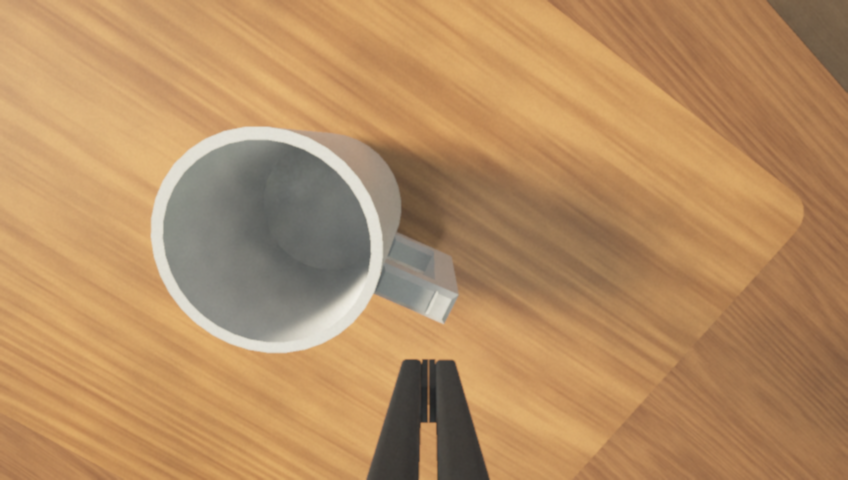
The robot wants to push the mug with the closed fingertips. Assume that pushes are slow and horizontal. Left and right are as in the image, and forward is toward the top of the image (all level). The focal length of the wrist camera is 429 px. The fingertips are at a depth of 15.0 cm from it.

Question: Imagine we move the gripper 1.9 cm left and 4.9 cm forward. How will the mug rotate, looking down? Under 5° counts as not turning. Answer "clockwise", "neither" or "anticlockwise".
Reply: anticlockwise

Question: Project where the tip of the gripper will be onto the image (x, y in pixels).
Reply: (369, 238)

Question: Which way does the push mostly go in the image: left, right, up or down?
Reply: up

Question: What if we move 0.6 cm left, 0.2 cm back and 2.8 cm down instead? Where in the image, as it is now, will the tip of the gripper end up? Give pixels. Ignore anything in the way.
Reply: (414, 343)

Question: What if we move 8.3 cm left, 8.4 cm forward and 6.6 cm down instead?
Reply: (249, 131)

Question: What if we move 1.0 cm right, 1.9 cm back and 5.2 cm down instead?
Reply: (449, 353)

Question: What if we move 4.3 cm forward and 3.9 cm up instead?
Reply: (428, 300)

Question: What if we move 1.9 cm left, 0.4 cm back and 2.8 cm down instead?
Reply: (383, 348)

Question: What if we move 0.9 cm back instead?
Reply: (428, 399)

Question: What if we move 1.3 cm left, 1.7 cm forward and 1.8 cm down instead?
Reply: (394, 309)

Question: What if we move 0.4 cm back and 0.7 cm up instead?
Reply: (428, 397)
